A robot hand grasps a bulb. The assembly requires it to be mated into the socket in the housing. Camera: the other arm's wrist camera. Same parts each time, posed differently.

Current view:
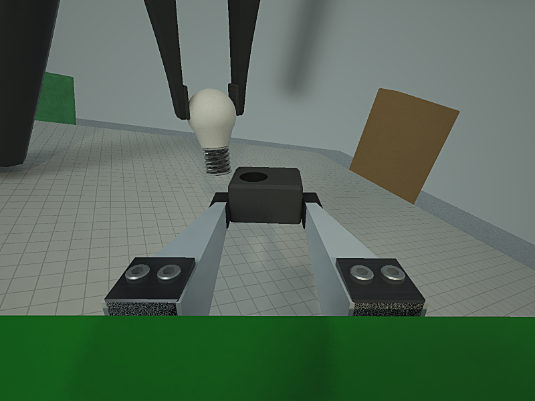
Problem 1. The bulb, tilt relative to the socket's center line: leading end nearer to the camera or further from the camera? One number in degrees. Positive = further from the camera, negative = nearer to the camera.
-6.7
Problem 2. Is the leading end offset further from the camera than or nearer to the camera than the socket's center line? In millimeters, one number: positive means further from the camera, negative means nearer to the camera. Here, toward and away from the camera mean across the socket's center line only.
5.1

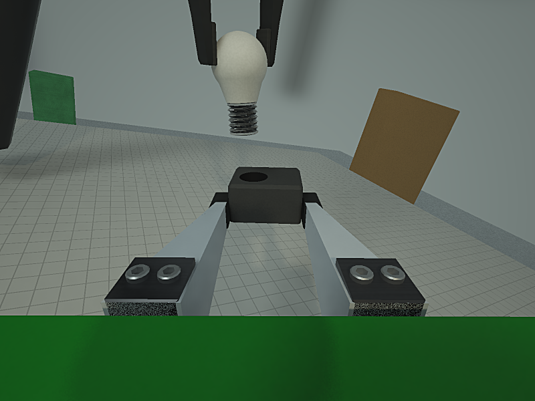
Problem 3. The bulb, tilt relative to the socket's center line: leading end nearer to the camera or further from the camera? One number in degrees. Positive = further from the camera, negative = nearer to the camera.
-0.7
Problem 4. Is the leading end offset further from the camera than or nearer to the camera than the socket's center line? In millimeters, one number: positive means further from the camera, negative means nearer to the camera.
-2.5
